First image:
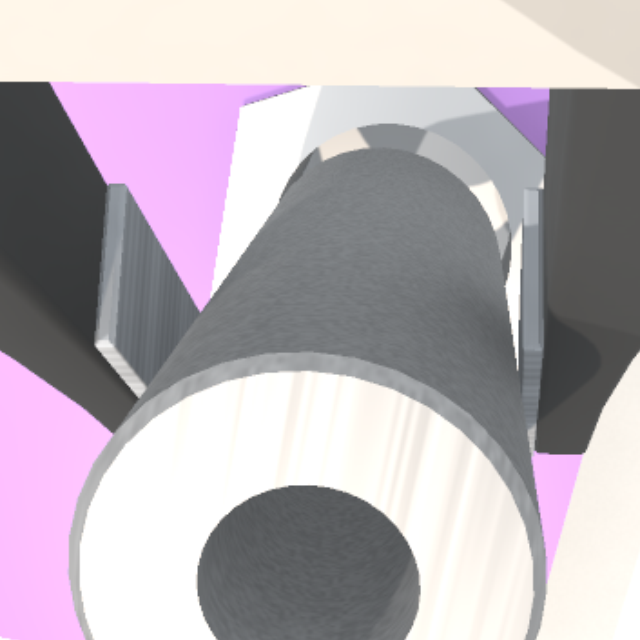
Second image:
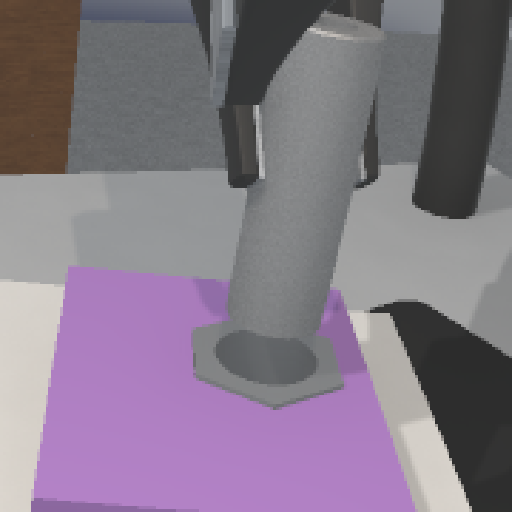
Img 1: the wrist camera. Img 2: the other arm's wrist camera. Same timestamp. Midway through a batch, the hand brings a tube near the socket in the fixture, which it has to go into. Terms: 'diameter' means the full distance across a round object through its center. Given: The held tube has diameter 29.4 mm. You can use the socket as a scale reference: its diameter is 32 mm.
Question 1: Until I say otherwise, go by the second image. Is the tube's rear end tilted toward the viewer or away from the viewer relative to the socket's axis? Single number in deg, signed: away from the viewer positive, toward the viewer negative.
1
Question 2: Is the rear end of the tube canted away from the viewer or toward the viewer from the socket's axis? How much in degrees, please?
1° away
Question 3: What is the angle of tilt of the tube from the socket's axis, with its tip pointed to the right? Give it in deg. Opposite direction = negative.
-2
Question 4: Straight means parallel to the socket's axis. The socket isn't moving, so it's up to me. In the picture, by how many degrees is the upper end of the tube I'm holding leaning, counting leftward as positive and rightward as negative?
-2°
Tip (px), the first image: (382, 270)
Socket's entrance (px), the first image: (392, 247)
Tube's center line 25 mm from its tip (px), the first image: (370, 321)
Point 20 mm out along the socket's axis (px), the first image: (379, 281)
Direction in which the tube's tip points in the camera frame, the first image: [-0.05, -0.39, 0.92]
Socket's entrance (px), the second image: (266, 356)
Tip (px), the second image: (273, 313)
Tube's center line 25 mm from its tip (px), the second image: (289, 239)
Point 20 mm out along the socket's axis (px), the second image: (276, 300)
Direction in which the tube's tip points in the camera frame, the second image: [-0.15, 0.93, 0.34]
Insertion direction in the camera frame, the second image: [-0.12, 0.93, 0.35]
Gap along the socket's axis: 15.1 mm
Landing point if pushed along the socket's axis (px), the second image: (266, 355)
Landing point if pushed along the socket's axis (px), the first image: (391, 245)
